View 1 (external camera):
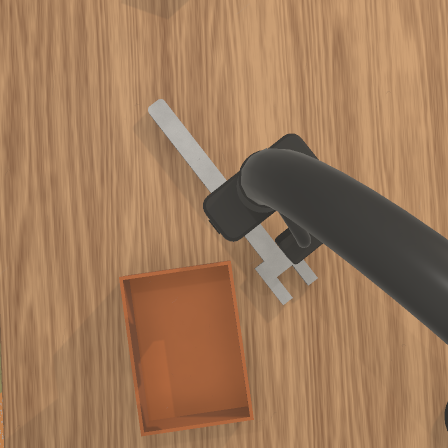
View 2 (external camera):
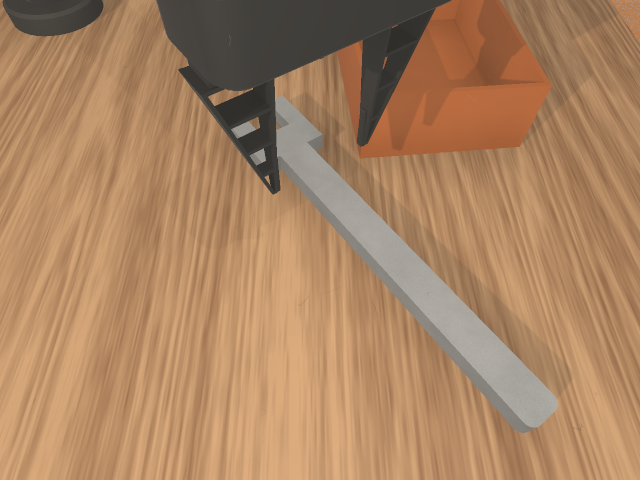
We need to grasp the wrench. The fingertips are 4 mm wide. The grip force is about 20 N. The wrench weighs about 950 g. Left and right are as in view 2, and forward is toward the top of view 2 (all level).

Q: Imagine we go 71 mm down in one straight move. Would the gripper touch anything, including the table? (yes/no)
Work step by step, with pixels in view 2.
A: Path of the gripper's tip: (320, 166) to (318, 235)
Height above the table: 70 mm to -2 mm
After 57 mm, a finger hits the wrench at (353, 204).
Answer: yes
